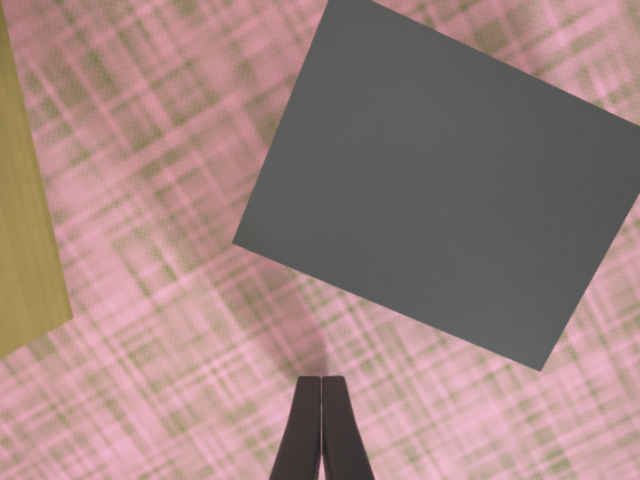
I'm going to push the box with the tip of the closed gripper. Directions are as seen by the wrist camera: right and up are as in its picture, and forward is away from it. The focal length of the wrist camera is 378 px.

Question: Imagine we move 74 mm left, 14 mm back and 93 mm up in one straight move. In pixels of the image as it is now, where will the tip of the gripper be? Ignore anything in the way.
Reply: [94, 129]

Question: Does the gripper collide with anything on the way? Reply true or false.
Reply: false

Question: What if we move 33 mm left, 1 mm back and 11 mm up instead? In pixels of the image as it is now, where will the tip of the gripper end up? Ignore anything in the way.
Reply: [231, 364]

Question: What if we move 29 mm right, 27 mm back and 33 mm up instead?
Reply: [418, 319]

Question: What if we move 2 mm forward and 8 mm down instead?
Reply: [321, 414]
